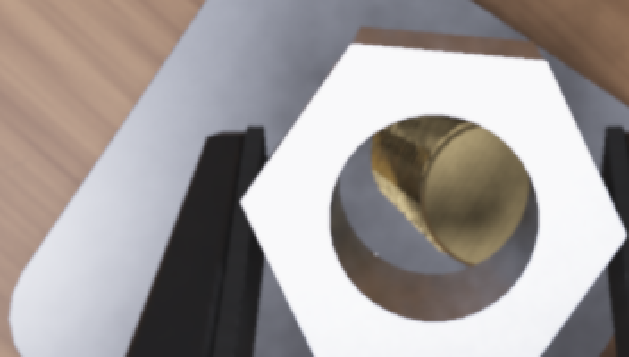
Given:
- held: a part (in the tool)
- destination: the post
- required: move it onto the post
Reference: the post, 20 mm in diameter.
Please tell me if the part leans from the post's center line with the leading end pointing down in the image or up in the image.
Up
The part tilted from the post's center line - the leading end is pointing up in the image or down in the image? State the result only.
Up
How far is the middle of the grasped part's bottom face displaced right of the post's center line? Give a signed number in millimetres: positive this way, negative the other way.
-12.7
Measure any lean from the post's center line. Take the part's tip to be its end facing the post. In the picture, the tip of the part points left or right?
right
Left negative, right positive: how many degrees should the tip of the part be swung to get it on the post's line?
-10°
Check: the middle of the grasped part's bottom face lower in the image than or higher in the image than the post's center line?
Higher
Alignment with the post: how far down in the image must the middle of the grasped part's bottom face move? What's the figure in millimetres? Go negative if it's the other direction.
5.7
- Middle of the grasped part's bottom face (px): [434, 180]
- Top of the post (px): [495, 195]
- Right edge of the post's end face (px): [563, 194]
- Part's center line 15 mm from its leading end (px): [434, 213]
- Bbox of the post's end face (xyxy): [425, 125, 563, 266]
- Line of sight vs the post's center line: 15°
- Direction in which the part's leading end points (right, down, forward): [0.00, -0.06, 1.00]
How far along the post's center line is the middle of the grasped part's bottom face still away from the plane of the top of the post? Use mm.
Can't tell exactly when looking along the axis: probably 13 to 32 mm. A look from the side would settle it.
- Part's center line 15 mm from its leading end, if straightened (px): [460, 200]
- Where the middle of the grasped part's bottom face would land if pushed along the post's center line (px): [397, 153]
